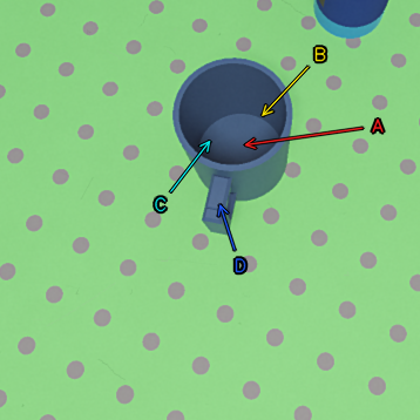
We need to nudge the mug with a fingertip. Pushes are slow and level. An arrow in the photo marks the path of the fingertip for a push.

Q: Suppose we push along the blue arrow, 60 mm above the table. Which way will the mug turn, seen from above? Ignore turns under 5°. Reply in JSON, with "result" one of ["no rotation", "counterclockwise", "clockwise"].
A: {"result": "clockwise"}
